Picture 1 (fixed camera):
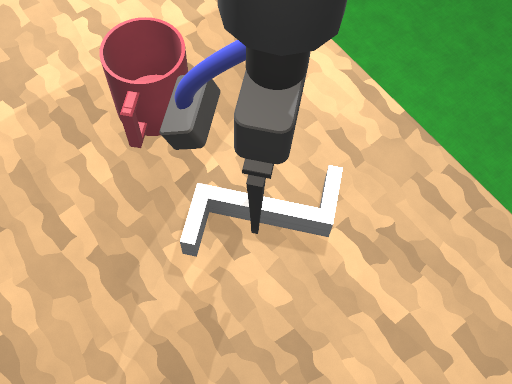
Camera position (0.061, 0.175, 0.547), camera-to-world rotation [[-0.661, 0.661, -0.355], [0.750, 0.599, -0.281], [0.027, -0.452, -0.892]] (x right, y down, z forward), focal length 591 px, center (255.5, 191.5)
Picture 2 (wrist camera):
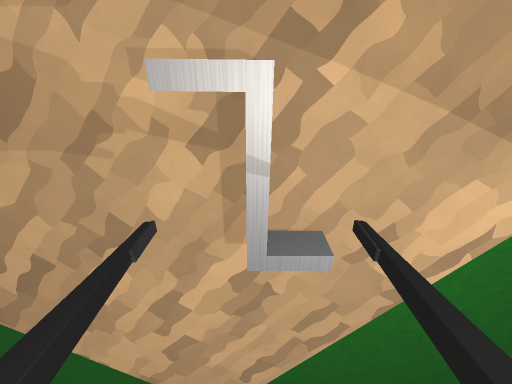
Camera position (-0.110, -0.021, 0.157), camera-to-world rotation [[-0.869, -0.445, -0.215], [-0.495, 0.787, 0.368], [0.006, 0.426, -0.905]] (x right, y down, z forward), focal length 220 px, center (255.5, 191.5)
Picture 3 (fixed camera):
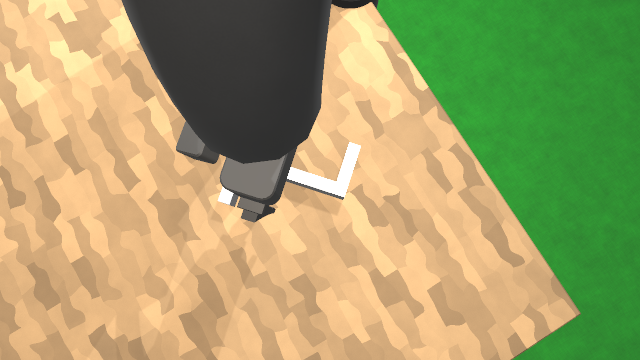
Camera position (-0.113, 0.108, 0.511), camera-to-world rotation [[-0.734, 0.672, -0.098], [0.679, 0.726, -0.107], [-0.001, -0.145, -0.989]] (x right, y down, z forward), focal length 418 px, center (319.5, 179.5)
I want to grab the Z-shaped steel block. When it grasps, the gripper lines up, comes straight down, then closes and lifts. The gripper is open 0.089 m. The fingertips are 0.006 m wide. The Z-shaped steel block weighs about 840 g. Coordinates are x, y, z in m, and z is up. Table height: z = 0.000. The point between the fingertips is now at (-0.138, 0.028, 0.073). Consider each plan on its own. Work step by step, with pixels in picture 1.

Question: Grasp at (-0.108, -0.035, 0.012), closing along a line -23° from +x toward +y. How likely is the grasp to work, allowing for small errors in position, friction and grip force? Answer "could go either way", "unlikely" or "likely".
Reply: Open fingertips: (154, 213) and (236, 180)
Their height above the table: 0.012 m
Way in: clear.
The fingers overlap it by 0.020 m from their tips.
They meet a corner or a slope.
That's too steep for friction to hold.
Answer: unlikely

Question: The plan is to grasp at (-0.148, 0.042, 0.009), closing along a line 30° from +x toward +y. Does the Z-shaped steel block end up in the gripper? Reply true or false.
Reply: Open fingertips: (271, 257) and (288, 178)
Their height above the table: 0.009 m
Way in: clear.
The fingers overlap it by 0.022 m from their tips.
Width at the pads: 0.013 m
Once gripped, the pads press on it head-on.
Weight: about 840 g
Center of mass: (263, 210), 0.017 m horizontally from the middle of where it's gripped
The pads can hold that.
Answer: true

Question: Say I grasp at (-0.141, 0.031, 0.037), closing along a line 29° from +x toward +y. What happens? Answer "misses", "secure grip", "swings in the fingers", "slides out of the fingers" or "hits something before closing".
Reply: Open fingertips: (258, 244) and (277, 163)
Their height above the table: 0.037 m
Way in: clear.
Between the pads: nothing. They close 0.005 m short of it.
Answer: misses

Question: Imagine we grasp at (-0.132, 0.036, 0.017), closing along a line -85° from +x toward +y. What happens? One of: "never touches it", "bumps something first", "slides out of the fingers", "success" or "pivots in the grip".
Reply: Open fingertips: (229, 195) and (302, 246)
Their height above the table: 0.017 m
Way in: a finger hits the Z-shaped steel block at (226, 190).
Answer: bumps something first

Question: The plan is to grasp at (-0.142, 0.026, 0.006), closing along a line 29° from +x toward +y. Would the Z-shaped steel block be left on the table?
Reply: Open fingertips: (254, 252) and (273, 174)
Their height above the table: 0.006 m
Way in: clear.
The fingers overlap it by 0.026 m from their tips.
Width at the pads: 0.014 m
Once gripped, the pads press on it head-on.
Weight: about 840 g
Center of mass: (263, 210), 0.001 m horizontally from the middle of where it's gripped
The pads can hold that.
Answer: No.

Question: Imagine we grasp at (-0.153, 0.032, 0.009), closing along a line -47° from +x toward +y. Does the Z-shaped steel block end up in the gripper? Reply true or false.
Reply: Open fingertips: (231, 207) and (319, 206)
Their height above the table: 0.009 m
Way in: a finger hits the Z-shaped steel block at (229, 200).
Answer: false
